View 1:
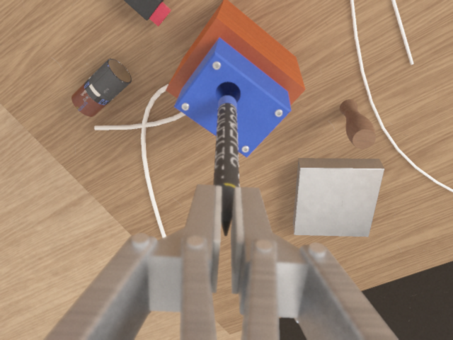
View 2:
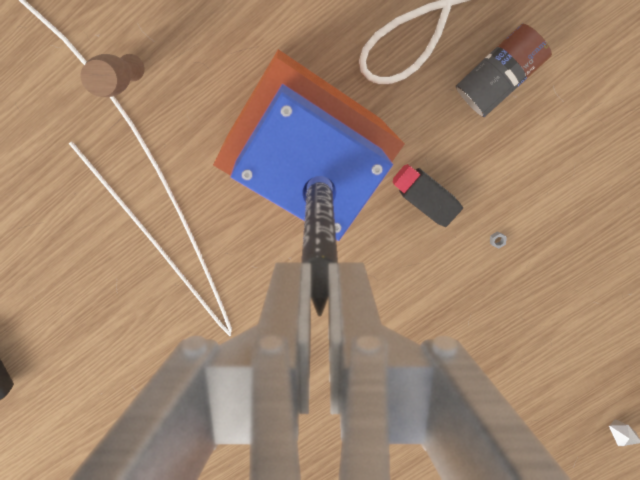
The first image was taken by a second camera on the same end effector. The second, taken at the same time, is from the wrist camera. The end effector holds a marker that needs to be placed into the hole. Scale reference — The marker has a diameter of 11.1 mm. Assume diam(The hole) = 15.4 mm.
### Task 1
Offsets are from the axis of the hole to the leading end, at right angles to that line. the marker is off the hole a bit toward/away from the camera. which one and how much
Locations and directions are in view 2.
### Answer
toward, 4 mm

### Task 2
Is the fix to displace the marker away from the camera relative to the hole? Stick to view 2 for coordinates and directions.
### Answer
Yes

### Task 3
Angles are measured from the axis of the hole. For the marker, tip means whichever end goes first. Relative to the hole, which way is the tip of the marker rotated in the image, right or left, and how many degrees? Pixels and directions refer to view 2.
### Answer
Right, 3 degrees
